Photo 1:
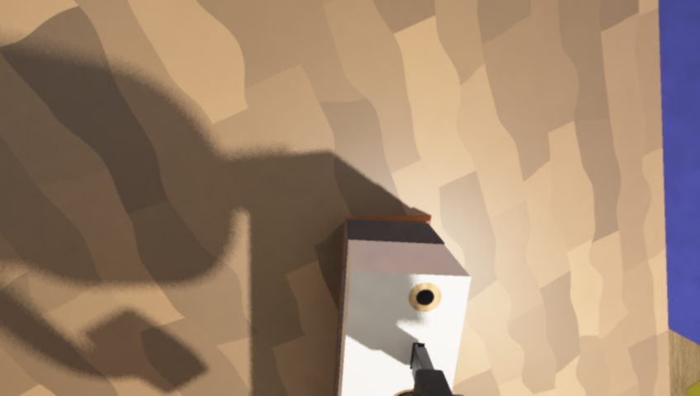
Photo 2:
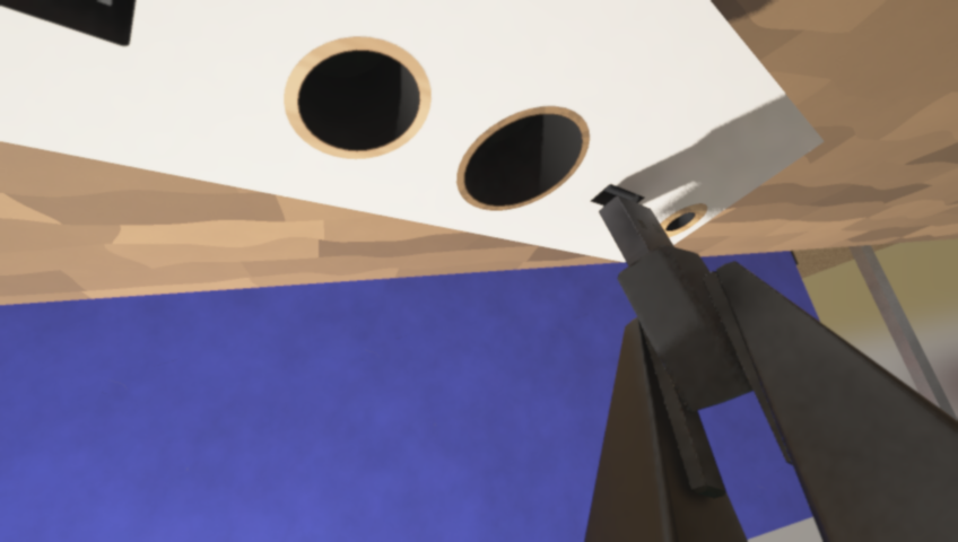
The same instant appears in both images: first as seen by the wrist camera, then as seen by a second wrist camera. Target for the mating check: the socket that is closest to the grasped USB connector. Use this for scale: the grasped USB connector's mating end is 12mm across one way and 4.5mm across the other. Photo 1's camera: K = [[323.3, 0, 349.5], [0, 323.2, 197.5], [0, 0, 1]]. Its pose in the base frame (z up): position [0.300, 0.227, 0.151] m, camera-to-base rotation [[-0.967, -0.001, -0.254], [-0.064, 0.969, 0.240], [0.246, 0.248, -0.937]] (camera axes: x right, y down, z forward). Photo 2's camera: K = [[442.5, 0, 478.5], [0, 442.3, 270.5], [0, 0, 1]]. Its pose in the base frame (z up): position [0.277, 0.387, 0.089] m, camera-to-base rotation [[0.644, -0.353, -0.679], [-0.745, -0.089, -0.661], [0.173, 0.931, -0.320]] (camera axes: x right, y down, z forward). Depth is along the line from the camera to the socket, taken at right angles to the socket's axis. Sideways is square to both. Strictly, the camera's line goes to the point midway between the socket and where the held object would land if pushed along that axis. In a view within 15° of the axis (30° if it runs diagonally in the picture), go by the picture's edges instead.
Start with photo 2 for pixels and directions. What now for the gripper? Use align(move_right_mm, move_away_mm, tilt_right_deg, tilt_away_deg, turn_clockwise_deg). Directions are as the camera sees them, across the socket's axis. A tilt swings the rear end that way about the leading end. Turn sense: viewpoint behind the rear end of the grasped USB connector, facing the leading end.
align(-0.1, -0.1, 0, -1, 0)

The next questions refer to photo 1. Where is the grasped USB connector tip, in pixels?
[418, 360]

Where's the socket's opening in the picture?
[417, 356]

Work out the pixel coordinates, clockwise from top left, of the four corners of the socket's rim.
[412, 342], [425, 342], [421, 369], [409, 369]

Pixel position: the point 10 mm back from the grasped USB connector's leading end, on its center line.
[425, 380]

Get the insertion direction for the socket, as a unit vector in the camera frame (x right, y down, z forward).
[-0.03, -0.24, 0.97]

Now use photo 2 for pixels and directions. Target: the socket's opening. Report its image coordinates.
[618, 199]

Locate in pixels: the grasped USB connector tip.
[624, 209]

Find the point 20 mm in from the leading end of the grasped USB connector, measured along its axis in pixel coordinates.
[681, 304]

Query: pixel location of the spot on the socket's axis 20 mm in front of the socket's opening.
[673, 291]

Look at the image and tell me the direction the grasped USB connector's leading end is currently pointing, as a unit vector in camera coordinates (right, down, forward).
[-0.31, -0.84, 0.45]

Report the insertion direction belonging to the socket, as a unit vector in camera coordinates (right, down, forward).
[-0.31, -0.83, 0.46]

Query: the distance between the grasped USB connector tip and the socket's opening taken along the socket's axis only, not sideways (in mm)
2

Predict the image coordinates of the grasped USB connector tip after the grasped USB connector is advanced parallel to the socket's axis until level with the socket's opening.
[618, 199]

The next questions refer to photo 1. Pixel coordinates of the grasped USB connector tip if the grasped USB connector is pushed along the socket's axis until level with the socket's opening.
[417, 355]

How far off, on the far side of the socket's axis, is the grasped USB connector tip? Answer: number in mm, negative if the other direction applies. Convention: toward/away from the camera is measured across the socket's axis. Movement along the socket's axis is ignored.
0
